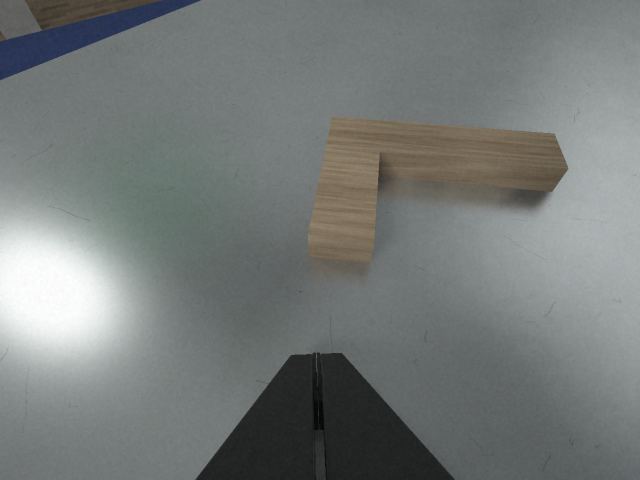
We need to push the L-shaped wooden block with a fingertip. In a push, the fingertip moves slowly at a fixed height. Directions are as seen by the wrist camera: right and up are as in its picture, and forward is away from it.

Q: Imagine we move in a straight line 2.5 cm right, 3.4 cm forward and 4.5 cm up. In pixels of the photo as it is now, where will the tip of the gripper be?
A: [377, 228]

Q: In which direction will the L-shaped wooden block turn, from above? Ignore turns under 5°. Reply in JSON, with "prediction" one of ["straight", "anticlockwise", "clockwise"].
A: {"prediction": "straight"}
